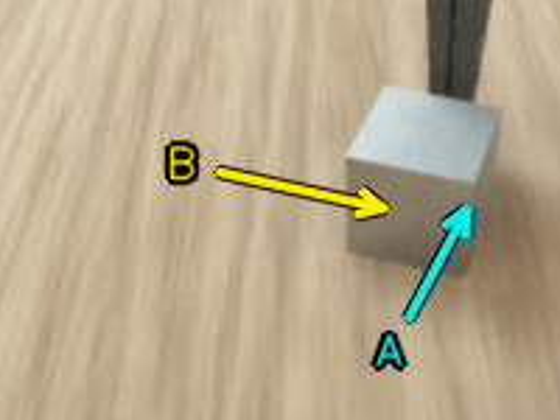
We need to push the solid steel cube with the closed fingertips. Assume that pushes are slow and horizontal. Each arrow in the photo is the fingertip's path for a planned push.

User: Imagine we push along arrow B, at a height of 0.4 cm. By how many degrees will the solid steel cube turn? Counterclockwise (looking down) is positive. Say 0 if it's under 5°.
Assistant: 0
